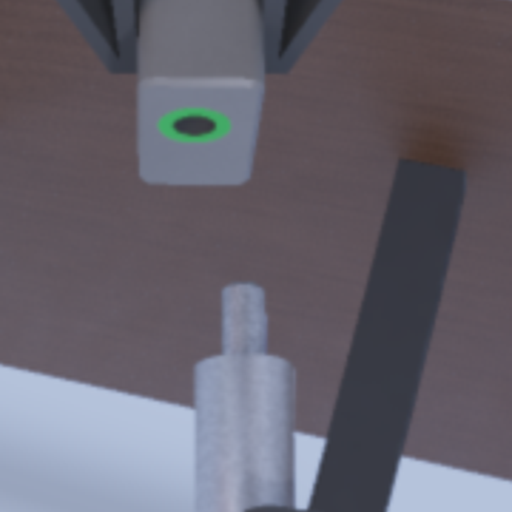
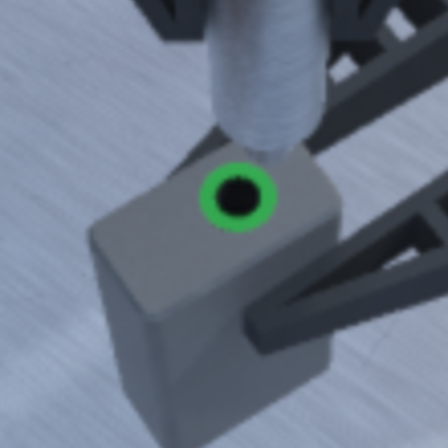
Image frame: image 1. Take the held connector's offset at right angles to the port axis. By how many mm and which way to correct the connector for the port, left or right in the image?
6.2 mm left
